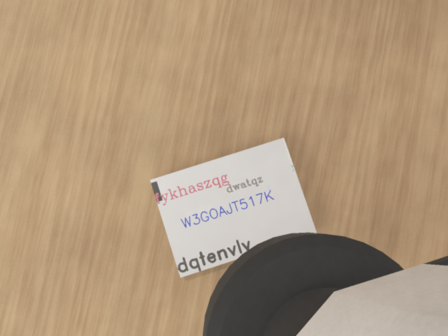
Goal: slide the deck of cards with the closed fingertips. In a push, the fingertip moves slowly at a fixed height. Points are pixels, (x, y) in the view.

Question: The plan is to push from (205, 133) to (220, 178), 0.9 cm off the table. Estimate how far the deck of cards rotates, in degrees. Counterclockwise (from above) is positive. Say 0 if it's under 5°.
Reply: 0
